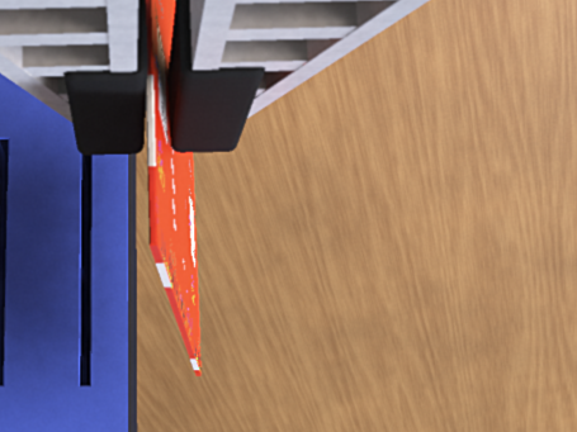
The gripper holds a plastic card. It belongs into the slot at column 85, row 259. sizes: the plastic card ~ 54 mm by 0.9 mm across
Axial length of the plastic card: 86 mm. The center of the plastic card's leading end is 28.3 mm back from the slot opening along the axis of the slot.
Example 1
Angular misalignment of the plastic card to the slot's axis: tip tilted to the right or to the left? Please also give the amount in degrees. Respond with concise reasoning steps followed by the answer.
Tip at (193, 237)
50 mm back along its center line: (173, 138)
If it were straight, that would be at (214, 170)
The difference has a component of 41.0 px to the left
At about 6.87 px/mm, that's 41.0 / 6.87 = 6.0 mm
Its tail end leans asin(6.0 / 50) = 7° that way, so its tip points to the right
Answer: right, 7°
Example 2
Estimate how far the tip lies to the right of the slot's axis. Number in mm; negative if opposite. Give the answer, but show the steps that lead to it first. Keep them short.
Tip at (193, 237), slot at (85, 259)
Gap along the axis ≈ 28.3 mm
Pushed straight in, it lands at (185, 262)
Its miss has a component of 100.0 px to the right
Scale that way ≈ 4.54 px/mm
Offset = 100.0 / 4.54 = 22.0 mm
Answer: 22.0
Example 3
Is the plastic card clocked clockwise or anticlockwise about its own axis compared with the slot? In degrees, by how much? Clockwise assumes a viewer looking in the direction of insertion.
anticlockwise, 1°
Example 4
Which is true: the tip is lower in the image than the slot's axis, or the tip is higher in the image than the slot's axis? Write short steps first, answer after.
Tip at (193, 237), slot at (85, 259)
Gap along the axis ≈ 28.3 mm
Pushed straight in, it lands at (185, 262)
Its miss has a component of 3.1 px toward the bottom of the picture
Scale that way ≈ 4.47 px/mm
Offset = 3.1 / 4.47 = 0.7 mm
Answer: lower
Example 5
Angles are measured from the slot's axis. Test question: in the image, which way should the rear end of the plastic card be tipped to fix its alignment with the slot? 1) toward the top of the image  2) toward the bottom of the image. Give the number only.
2
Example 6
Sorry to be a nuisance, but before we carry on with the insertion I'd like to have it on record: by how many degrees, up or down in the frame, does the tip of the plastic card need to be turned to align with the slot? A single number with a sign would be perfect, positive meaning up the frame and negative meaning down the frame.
+6°
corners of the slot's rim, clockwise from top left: (81, 139), (91, 139), (90, 384), (79, 384)
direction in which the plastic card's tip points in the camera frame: [0.13, 0.29, 0.95]
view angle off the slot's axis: 10°
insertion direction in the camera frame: [0.01, 0.20, 0.98]
